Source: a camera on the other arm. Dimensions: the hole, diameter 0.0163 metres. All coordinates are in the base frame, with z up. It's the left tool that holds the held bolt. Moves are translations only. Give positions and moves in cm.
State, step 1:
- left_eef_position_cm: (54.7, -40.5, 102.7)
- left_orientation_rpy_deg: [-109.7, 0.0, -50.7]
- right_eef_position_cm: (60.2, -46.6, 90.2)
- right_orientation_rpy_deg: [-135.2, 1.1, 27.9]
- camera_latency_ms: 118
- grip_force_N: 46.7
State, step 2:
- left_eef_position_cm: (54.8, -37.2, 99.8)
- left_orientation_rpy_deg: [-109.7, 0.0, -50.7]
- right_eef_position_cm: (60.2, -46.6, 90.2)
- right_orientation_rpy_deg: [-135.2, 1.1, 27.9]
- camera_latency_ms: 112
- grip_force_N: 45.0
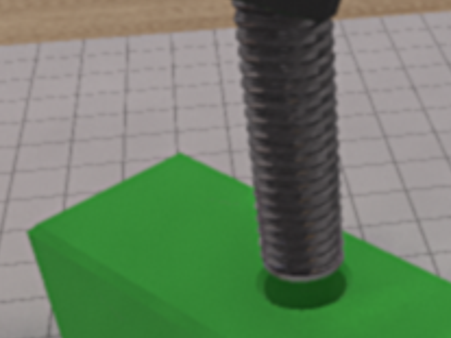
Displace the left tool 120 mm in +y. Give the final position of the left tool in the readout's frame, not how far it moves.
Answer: (54.8, -25.2, 99.8)
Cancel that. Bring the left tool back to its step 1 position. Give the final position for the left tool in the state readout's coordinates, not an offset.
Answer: (54.7, -40.5, 102.7)
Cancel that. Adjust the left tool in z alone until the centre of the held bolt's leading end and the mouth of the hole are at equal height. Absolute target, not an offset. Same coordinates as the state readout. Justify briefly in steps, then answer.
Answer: Now at (54.8, -37.2, 99.8)
Move by (0.0, 0.0, -0.5)
x: 54.8 + 0.0 = 54.8
y: -37.2 + 0.0 = -37.2
z: 99.8 - 0.5 = 99.3
=> (54.8, -37.2, 99.3)
